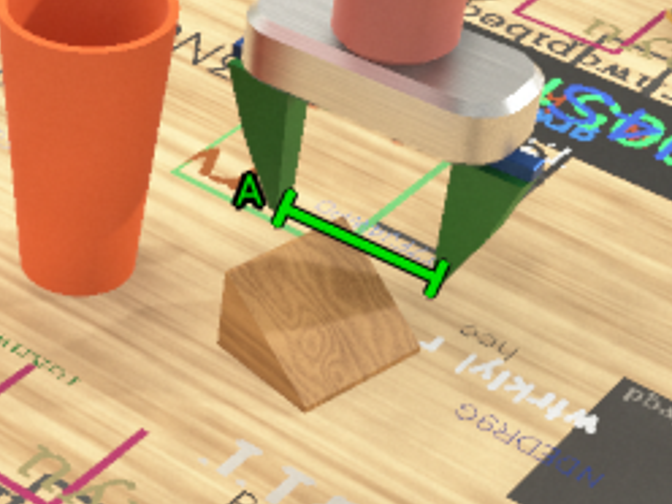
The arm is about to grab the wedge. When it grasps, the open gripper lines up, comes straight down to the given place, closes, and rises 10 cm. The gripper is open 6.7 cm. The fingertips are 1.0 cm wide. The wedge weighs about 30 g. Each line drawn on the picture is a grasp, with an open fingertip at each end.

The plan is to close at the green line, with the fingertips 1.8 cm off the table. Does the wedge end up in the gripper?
No.
